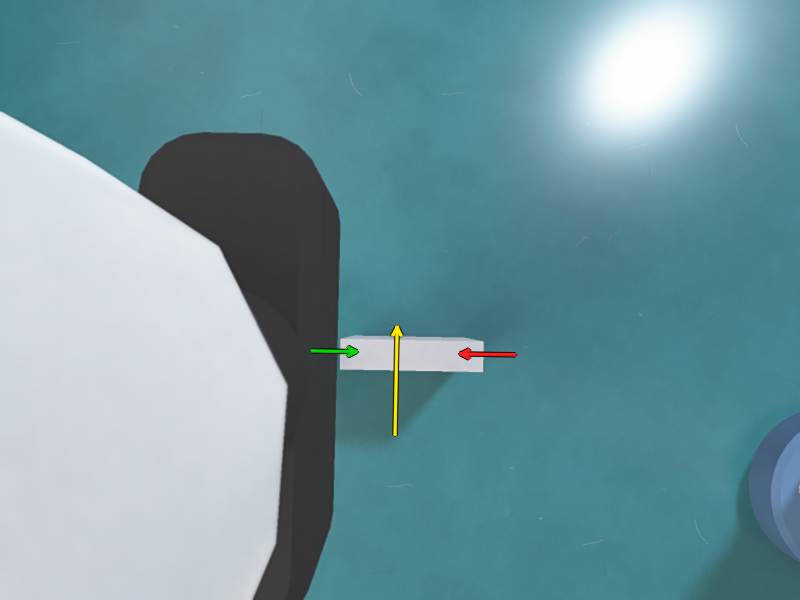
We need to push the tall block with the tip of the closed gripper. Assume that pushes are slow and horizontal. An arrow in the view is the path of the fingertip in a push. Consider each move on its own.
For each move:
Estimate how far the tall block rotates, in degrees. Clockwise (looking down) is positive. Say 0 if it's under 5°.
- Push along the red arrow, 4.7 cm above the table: 0
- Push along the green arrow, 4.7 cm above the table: 0
